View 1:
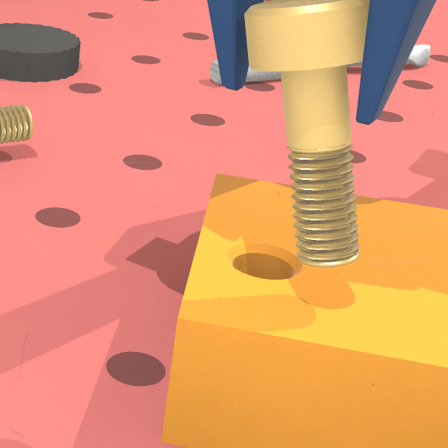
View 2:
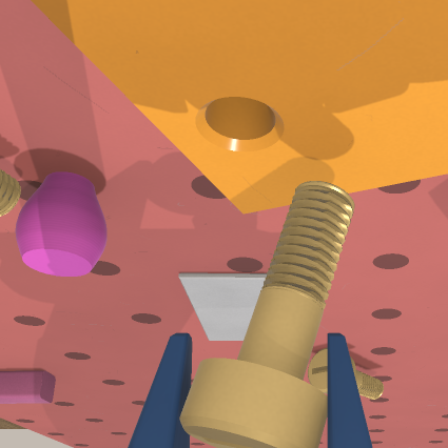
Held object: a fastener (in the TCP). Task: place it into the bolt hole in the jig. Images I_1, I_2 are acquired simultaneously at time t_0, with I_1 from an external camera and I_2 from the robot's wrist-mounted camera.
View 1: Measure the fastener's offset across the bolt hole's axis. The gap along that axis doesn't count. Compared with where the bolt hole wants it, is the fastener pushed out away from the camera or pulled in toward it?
Pulled in
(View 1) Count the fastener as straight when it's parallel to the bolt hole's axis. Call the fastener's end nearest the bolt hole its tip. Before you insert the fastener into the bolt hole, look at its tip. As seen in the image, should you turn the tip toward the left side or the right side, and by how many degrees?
The left side, 14.2 degrees
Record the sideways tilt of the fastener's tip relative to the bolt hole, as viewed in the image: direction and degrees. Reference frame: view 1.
Right, 14.2°
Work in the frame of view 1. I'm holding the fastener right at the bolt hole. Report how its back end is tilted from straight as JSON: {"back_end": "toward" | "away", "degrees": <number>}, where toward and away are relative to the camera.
{"back_end": "away", "degrees": 6.4}
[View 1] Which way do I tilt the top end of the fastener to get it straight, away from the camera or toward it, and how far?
Toward the camera, 6.4 degrees
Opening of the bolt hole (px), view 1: (264, 260)
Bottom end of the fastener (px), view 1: (328, 257)
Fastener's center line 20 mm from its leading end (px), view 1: (320, 155)
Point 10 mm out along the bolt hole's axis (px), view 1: (271, 217)
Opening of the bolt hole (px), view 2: (240, 125)
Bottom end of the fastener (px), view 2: (325, 198)
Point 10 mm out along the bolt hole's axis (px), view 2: (237, 173)
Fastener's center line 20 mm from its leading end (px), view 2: (295, 291)
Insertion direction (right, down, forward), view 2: [0.00, -0.93, 0.36]
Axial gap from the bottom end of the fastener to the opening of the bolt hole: 9.9 mm
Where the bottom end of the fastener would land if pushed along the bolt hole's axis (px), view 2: (325, 153)
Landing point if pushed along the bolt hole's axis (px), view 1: (319, 302)
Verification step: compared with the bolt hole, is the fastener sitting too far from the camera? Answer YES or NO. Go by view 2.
YES
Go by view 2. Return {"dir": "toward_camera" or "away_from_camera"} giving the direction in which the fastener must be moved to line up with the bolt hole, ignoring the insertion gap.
{"dir": "toward_camera"}
